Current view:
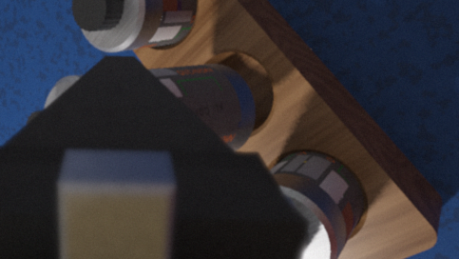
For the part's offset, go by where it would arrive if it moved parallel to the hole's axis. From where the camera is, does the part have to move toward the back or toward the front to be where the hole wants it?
back
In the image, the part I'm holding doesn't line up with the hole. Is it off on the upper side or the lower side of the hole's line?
lower
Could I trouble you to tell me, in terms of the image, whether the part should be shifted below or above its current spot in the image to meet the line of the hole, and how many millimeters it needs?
Above, 4 mm
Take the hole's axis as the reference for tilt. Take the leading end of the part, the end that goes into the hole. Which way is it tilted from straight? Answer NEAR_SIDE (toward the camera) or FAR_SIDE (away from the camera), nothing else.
NEAR_SIDE
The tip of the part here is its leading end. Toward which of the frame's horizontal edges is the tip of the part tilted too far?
Toward the bottom edge
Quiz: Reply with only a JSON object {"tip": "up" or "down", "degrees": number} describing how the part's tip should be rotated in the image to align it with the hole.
{"tip": "up", "degrees": 7}
